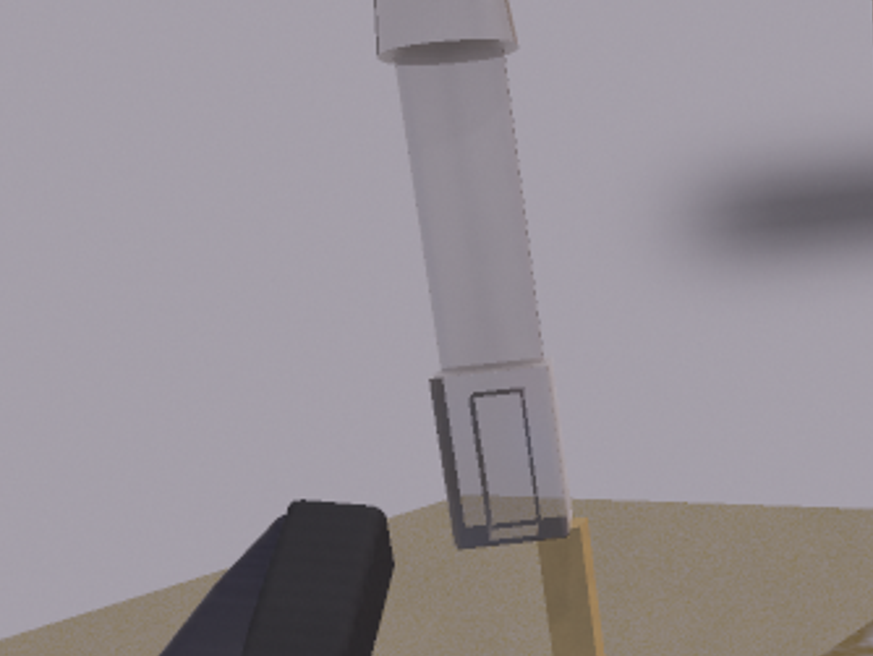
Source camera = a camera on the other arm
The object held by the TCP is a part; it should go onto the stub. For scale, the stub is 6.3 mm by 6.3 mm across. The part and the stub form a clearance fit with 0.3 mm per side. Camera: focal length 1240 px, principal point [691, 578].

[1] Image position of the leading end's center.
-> [515, 531]

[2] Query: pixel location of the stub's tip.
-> [562, 523]

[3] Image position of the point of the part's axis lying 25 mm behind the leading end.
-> [490, 350]

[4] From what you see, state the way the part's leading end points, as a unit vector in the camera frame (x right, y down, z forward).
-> [0.10, 0.96, 0.26]

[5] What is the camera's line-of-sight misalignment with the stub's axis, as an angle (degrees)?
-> 78.2

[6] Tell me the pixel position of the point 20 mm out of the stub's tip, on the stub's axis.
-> [543, 381]

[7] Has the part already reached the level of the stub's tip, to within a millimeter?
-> yes

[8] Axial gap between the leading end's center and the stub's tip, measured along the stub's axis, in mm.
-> 0 mm

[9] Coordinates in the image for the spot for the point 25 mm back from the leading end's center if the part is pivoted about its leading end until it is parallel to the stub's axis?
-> [490, 350]

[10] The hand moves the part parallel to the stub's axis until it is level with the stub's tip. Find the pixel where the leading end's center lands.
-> [516, 533]

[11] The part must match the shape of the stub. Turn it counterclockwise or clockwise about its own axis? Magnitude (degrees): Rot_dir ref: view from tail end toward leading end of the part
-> 8.5° clockwise

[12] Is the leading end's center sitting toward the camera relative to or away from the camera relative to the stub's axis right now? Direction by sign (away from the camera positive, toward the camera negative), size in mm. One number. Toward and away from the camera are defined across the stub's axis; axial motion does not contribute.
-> -2
